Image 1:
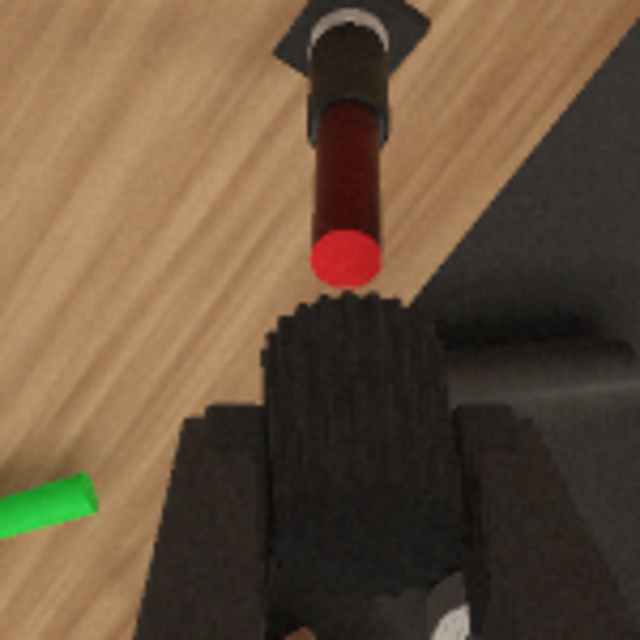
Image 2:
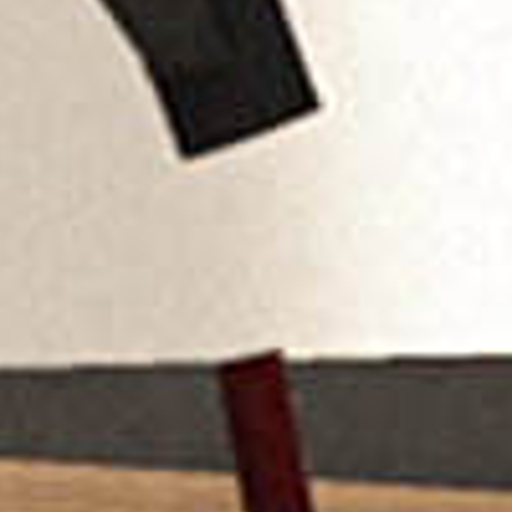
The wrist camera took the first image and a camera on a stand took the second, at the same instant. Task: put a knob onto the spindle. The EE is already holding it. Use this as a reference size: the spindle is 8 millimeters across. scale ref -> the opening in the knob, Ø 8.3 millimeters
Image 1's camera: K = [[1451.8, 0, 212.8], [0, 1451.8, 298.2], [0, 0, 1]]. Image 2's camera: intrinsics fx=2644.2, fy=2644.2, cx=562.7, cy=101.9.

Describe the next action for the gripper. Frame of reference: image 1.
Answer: Swing the knob's tail end 4 deg left and 9 deg to the near side, pivoting on its leading end. Move the knob 0.6 mm left and 5.6 mm to the far side. Then guide it straight on.

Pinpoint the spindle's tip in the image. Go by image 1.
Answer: (346, 259)

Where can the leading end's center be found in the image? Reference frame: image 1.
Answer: (350, 354)

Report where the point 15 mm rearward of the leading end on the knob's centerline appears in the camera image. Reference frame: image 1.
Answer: (362, 477)

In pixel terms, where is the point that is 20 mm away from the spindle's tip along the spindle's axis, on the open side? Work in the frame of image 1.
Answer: (344, 372)

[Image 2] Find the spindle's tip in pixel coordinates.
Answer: (247, 355)

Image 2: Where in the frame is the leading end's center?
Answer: (252, 135)

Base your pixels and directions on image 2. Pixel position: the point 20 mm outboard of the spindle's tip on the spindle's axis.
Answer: (213, 181)

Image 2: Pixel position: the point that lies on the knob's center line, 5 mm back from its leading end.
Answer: (237, 94)

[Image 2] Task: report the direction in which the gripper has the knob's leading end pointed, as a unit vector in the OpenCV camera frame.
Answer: [0.36, 0.93, -0.03]

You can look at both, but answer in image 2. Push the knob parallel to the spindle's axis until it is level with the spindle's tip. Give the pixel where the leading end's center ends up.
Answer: (295, 344)

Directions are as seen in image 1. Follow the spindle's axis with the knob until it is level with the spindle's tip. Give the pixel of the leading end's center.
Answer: (351, 217)
